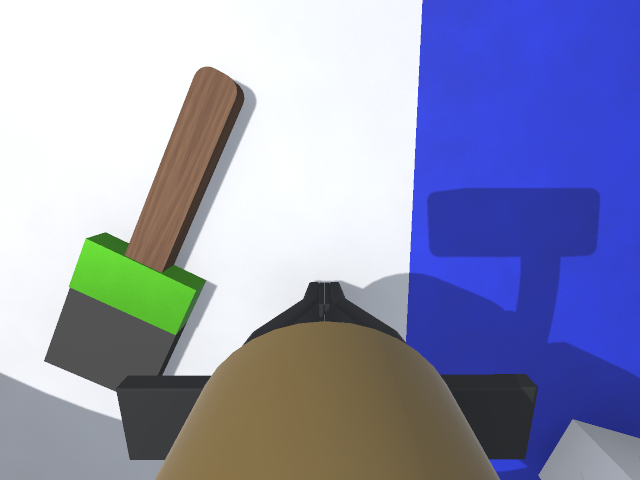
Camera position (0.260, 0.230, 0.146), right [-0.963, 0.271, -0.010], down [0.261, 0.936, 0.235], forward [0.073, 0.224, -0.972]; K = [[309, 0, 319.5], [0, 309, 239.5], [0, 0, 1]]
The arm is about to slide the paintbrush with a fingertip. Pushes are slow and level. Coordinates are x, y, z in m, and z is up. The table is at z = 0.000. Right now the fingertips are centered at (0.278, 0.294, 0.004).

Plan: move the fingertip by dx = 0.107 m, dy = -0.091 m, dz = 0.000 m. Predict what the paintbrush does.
It slides, and turns counterclockwise by about 55° (seen from above).

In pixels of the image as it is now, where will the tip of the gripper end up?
(44, 183)
